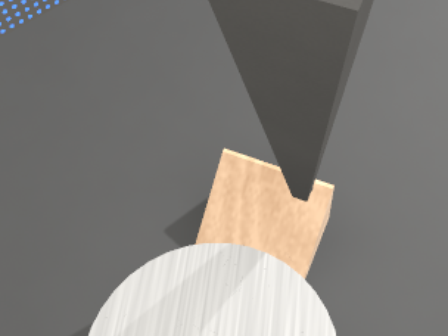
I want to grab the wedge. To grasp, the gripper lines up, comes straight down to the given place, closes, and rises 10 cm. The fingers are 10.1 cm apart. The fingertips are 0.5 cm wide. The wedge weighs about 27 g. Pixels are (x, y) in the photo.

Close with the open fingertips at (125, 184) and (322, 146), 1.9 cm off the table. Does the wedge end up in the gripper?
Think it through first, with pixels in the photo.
Way in: clear.
The fingers overlap it by 1.5 cm from their tips.
They meet a corner or a slope.
That's too steep for friction to hold.
Answer: No
